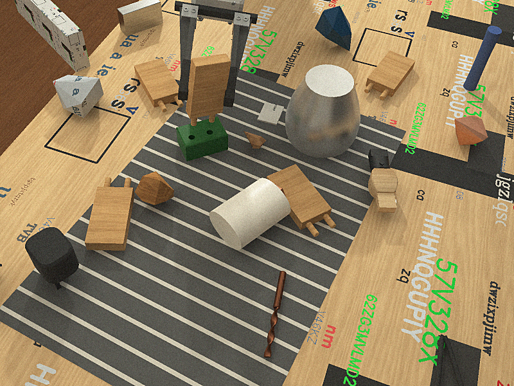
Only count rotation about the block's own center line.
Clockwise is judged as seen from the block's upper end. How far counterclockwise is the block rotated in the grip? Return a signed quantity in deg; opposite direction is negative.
26

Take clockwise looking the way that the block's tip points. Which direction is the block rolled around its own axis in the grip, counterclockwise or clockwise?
Counterclockwise
